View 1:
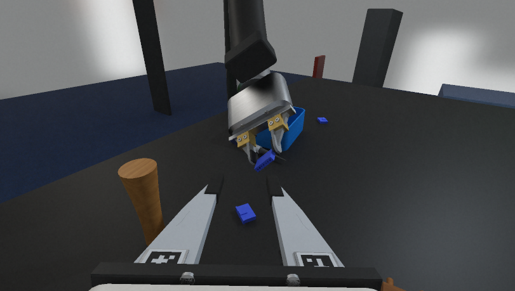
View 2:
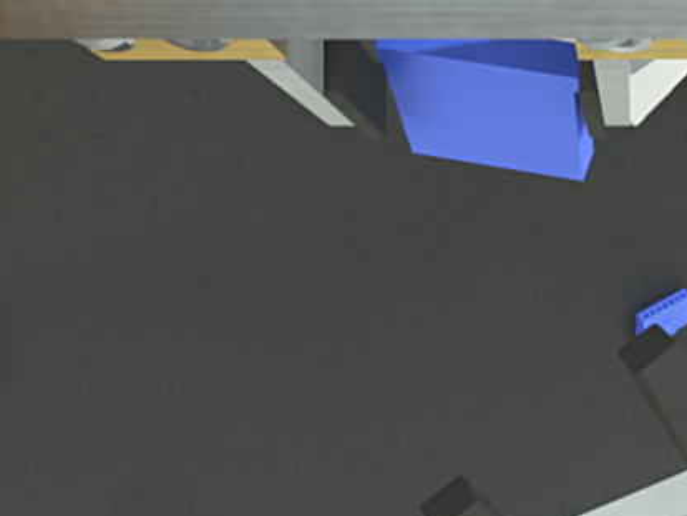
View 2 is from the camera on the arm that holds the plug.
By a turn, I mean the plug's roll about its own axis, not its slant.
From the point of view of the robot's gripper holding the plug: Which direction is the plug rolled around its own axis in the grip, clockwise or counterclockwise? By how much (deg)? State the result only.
clockwise, 12.5°
